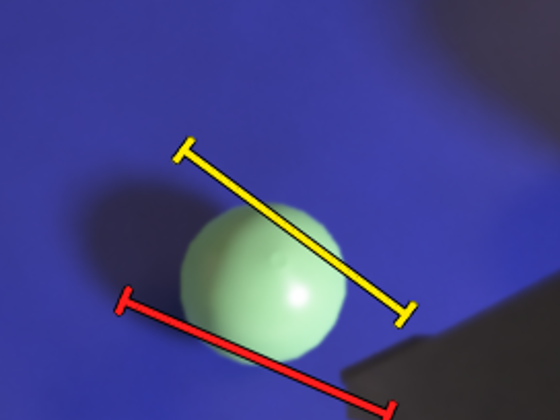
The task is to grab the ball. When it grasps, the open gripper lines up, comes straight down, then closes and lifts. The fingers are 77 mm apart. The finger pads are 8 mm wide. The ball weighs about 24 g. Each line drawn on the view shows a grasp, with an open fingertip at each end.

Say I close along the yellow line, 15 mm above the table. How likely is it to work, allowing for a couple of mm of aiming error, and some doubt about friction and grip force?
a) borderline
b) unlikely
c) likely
b
